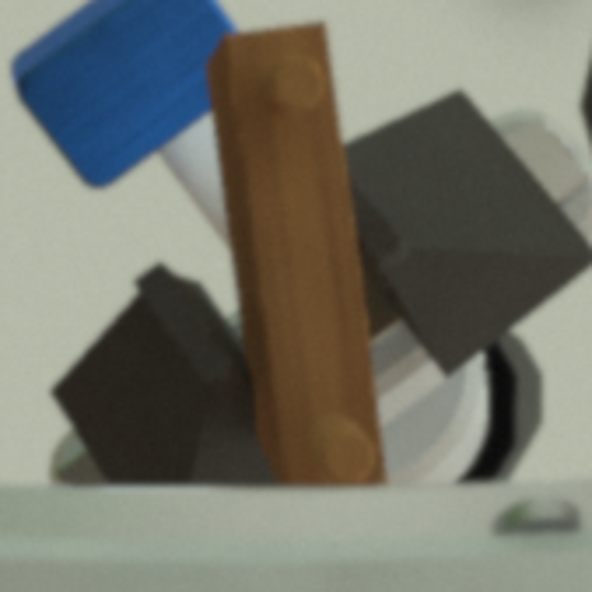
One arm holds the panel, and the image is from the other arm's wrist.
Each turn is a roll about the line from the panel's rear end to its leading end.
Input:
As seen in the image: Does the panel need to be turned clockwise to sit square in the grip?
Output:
No

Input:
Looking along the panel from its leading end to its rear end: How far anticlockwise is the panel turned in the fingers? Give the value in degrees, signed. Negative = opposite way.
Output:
-29
